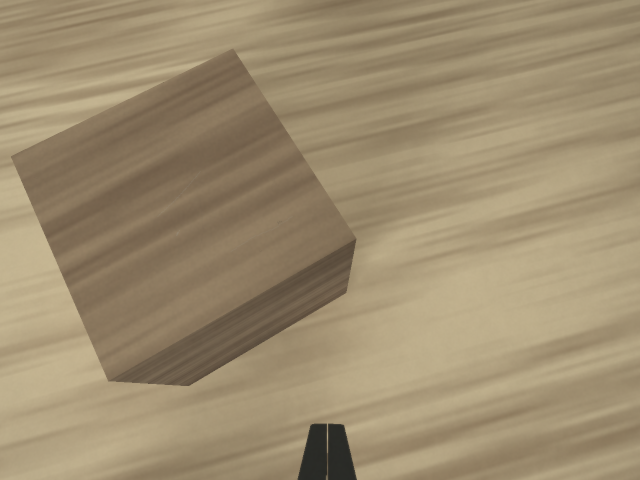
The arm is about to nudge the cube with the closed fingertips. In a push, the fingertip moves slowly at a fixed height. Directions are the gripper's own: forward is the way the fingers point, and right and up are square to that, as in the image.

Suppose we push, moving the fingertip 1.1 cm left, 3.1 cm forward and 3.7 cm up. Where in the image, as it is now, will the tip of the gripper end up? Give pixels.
[284, 220]

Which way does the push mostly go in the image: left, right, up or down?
up

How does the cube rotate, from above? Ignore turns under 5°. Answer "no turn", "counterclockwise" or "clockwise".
counterclockwise

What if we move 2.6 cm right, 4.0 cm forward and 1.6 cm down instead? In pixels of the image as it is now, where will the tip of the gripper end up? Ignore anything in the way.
[411, 375]

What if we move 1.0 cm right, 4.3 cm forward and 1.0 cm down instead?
[361, 353]

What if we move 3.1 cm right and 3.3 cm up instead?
[488, 298]

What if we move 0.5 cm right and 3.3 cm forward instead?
[343, 343]

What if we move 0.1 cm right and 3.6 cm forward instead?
[331, 337]

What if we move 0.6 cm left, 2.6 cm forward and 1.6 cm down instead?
[304, 405]
